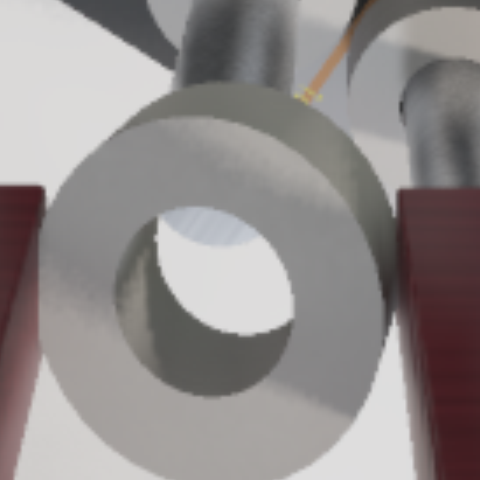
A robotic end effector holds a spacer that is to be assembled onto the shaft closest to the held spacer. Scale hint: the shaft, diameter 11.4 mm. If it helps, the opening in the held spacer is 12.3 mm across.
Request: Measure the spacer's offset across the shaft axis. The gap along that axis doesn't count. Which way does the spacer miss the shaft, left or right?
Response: right

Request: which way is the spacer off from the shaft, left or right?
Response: right

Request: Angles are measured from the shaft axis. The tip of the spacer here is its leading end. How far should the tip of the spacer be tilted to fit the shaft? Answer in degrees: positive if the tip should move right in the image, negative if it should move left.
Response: -11°

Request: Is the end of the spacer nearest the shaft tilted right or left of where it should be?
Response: right

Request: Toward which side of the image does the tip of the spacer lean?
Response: Right

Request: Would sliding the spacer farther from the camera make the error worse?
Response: No

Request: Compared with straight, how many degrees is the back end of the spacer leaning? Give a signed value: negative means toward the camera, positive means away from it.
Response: -11°
